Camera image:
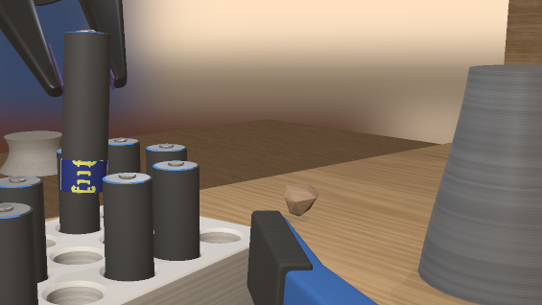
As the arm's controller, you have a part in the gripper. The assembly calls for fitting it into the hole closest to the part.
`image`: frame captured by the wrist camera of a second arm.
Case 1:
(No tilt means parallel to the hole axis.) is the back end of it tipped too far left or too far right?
right

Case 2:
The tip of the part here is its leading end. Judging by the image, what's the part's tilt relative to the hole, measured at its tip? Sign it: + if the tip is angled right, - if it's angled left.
-4°

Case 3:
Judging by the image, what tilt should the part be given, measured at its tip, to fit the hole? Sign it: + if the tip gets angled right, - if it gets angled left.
4°

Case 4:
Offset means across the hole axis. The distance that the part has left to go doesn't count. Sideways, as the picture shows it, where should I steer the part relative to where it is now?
Further left

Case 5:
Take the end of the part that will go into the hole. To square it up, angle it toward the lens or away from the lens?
Away from the lens

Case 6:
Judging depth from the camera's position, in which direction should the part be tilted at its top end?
Toward the camera's position

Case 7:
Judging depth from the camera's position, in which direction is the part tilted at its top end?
Away from the camera's position
